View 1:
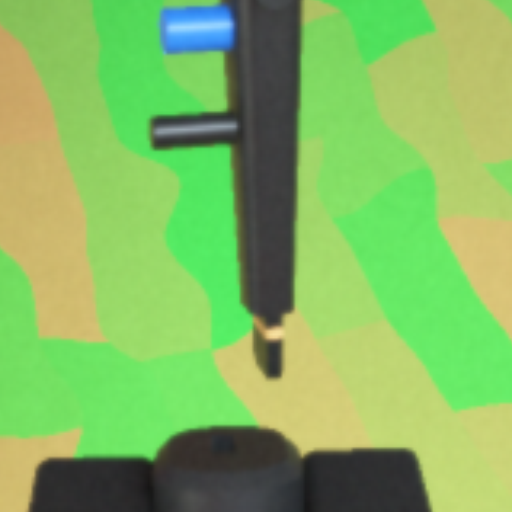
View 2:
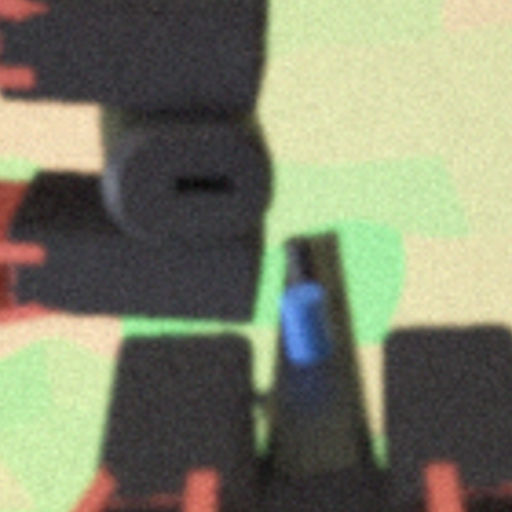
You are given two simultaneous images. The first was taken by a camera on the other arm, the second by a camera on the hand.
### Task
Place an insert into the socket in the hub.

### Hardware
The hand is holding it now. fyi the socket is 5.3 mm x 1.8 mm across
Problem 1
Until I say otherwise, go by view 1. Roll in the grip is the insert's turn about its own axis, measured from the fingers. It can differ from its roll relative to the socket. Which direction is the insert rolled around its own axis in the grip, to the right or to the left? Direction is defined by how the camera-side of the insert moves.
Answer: Right

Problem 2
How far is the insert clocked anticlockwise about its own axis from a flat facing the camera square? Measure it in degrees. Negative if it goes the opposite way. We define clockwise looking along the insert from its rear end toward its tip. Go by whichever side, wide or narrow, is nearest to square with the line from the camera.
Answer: +14

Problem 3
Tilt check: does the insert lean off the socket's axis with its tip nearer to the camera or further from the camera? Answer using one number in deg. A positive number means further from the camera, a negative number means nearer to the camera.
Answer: +7

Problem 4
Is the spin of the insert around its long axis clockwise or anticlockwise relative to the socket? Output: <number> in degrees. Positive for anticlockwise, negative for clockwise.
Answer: +12

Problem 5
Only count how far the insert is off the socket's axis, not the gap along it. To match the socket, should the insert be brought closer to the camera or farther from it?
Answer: Closer

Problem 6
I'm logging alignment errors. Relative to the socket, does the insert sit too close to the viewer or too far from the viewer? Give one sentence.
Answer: It sits too far from the viewer.

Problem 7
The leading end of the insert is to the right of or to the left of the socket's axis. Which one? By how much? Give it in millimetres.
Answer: Right, 3.8 mm

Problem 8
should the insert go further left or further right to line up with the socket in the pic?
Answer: further left
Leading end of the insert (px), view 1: (268, 371)
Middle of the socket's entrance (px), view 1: (222, 443)
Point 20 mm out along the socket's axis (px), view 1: (214, 182)
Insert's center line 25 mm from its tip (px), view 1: (261, 61)
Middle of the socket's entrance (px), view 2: (204, 184)
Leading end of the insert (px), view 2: (314, 237)
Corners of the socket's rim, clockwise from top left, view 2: (174, 176), (233, 174), (233, 193), (174, 195)
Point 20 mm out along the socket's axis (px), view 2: (225, 278)
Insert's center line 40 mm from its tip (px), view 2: (321, 461)
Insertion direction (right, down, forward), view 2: [-0.16, -0.52, 0.84]
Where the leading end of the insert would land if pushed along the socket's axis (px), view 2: (309, 222)
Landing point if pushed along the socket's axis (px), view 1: (269, 411)
